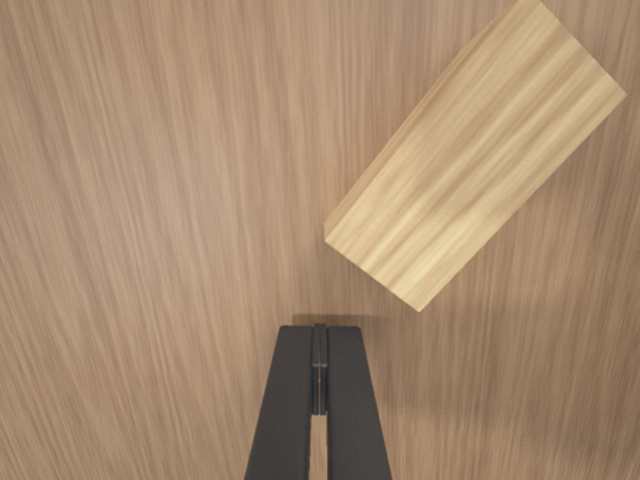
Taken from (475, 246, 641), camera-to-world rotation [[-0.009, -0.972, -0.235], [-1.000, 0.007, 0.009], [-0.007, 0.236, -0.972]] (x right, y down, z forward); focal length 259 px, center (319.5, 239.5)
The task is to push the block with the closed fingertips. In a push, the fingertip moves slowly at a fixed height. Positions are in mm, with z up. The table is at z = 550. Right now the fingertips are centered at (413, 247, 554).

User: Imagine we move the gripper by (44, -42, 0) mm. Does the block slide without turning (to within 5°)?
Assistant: No.
